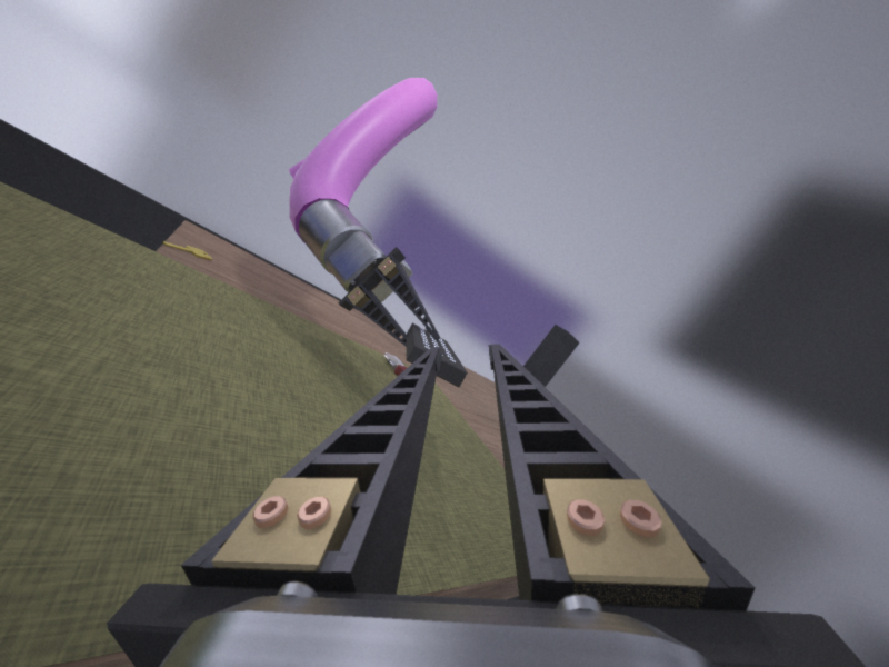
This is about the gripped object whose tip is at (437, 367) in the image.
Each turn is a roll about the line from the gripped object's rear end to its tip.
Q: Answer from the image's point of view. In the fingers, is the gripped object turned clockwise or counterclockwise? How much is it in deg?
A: Counterclockwise, 18 degrees
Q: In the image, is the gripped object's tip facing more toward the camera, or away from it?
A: Toward
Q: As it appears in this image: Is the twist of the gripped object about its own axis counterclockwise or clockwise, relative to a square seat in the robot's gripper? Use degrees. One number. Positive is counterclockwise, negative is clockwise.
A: 18
